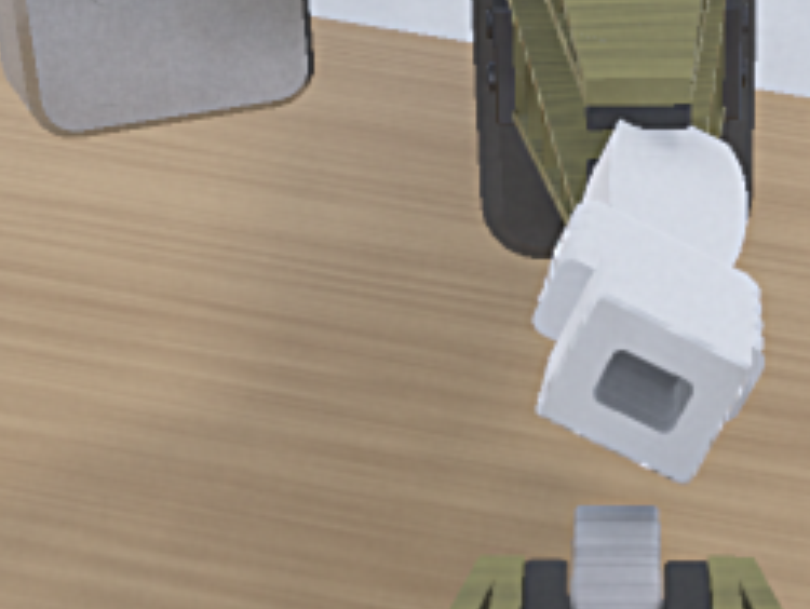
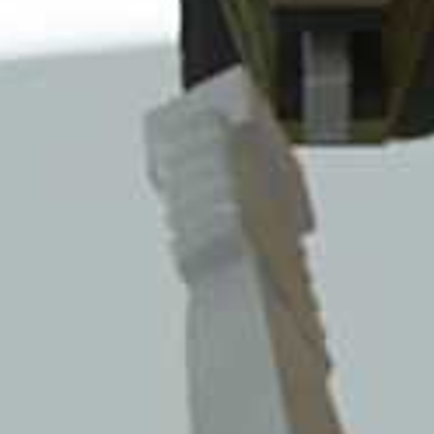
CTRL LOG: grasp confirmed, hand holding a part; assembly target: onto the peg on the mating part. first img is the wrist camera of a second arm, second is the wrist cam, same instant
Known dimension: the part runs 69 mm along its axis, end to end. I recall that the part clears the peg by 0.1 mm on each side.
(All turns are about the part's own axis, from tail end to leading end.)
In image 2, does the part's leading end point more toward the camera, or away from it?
Away
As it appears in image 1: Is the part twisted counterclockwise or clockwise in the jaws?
Clockwise
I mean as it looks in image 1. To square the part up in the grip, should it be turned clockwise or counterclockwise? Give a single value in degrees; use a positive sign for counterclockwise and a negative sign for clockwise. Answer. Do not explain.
+27
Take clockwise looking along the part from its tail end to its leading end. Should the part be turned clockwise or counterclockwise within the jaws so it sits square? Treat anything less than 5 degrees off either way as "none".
Clockwise
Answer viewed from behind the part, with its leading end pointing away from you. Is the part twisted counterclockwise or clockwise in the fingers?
Counterclockwise
